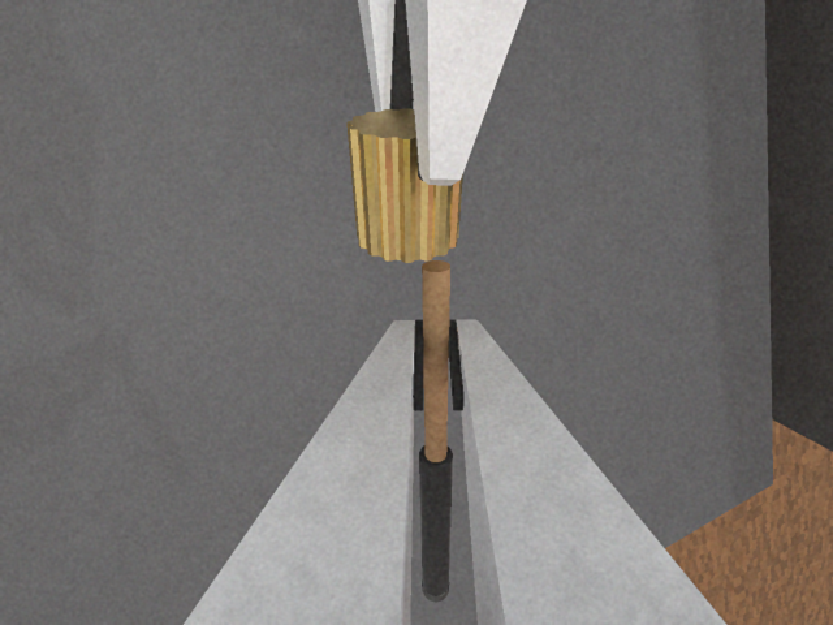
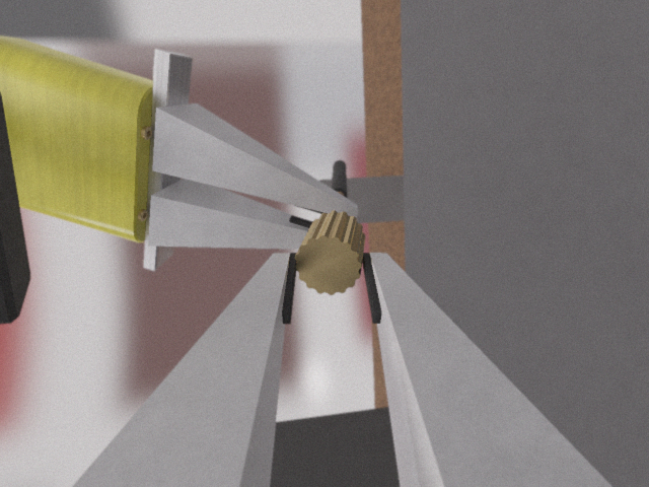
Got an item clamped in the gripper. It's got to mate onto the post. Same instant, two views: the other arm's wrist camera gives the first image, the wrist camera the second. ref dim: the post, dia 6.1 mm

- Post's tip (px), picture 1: (436, 266)
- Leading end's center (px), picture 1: (407, 236)
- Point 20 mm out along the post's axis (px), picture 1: (436, 169)
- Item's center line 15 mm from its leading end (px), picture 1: (407, 161)
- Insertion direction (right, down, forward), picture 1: [0.02, 0.86, 0.52]
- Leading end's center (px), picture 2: (336, 237)
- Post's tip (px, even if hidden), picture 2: (336, 243)
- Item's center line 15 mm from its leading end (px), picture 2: (330, 256)
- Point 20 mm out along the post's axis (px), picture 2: (335, 269)
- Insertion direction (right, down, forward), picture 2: [0.05, -0.44, 0.90]
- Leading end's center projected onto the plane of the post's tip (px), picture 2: (337, 229)
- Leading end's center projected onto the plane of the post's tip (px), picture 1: (409, 269)
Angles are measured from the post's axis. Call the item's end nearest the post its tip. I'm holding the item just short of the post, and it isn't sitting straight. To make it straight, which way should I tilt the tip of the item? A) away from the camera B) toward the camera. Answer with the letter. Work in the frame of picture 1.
B
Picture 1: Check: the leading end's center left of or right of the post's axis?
Left
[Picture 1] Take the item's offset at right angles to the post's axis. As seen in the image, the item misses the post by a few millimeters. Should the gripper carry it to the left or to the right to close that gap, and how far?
To the right, 5.7 mm
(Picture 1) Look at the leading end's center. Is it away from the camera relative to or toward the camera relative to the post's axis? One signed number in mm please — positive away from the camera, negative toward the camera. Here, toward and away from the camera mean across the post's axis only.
-1.6
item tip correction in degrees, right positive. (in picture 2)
-7
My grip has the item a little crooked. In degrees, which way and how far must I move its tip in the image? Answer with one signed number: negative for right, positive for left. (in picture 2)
7°
